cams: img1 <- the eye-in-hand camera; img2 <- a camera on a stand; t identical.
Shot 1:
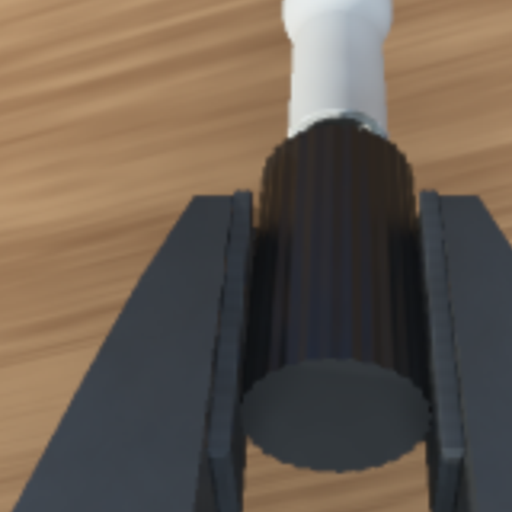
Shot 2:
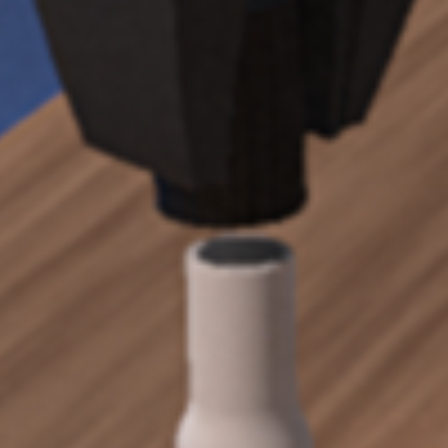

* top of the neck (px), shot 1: [338, 147]
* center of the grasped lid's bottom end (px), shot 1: [337, 179]
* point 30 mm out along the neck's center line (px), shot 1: [338, 407]
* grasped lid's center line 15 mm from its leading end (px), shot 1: [336, 303]
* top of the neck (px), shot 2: [240, 252]
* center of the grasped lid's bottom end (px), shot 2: [231, 203]
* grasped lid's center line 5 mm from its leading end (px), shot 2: [230, 162]
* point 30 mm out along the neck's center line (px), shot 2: [234, 4]
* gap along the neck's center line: 5.7 mm
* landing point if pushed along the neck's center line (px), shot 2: [232, 250]
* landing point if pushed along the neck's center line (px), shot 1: [337, 140]
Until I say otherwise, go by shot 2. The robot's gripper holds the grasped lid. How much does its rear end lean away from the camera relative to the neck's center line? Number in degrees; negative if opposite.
0
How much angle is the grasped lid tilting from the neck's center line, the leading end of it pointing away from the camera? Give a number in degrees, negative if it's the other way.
0
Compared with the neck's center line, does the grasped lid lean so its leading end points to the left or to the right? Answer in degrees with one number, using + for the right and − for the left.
0
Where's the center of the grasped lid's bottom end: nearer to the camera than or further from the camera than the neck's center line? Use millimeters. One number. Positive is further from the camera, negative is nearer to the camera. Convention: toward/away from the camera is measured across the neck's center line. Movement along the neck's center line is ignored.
0.7
